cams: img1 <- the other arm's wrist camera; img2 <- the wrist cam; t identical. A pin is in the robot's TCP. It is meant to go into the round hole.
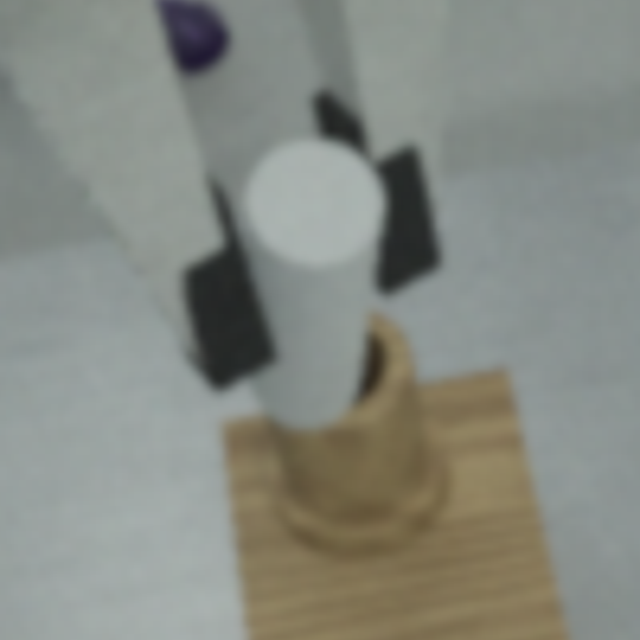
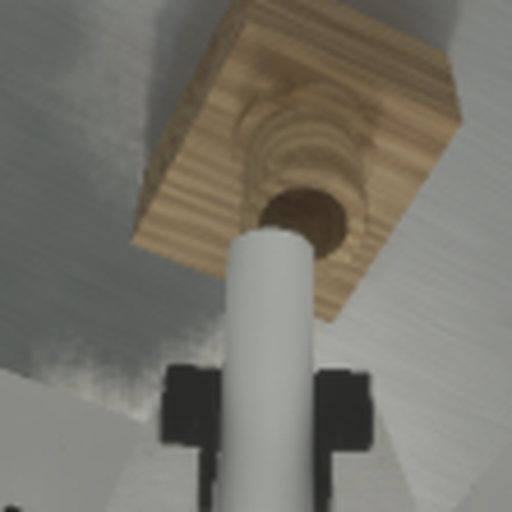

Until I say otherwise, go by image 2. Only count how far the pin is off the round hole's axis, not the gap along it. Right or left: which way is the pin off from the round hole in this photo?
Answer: It's off to the left.
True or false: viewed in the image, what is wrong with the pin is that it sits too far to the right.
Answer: False
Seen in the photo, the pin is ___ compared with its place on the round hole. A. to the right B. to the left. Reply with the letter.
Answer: B
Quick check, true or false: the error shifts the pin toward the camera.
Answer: False
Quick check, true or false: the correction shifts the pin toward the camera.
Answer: True
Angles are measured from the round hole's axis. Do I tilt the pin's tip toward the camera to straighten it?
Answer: No.
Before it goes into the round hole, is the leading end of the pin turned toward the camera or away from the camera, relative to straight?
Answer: toward
